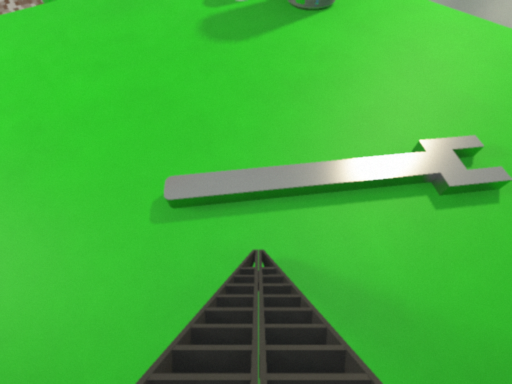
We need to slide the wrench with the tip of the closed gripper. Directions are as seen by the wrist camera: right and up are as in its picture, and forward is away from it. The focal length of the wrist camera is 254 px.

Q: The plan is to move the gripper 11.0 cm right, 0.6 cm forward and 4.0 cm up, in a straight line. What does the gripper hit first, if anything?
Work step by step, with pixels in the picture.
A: Path of the gripper's tip: [258, 254] to [444, 184]
Height above the table: 0.6 cm to 2.2 cm
Nothing is in the way.
Answer: Nothing
